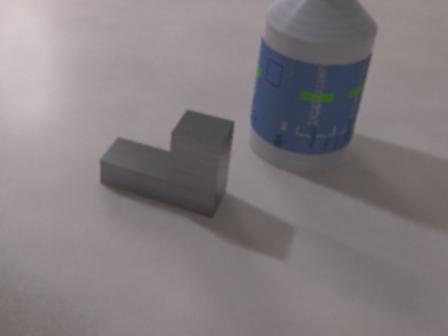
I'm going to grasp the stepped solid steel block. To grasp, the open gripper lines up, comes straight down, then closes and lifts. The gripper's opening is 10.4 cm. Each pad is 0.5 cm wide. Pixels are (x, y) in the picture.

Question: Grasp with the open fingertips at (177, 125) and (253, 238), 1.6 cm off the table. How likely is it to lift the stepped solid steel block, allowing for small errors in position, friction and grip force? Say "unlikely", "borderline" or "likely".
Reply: borderline
